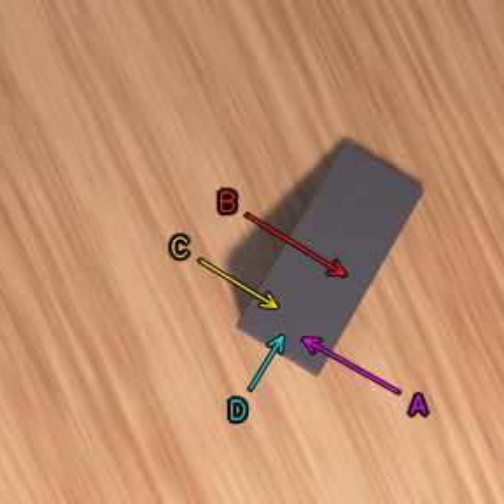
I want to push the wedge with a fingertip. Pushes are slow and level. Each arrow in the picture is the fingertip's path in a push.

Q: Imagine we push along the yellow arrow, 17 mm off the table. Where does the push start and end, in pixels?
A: From (200, 260) to (276, 306)

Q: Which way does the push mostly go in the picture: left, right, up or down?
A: right

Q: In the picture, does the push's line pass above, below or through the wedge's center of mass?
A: Below it

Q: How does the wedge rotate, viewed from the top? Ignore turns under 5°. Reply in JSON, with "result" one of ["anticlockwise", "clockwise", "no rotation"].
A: {"result": "anticlockwise"}
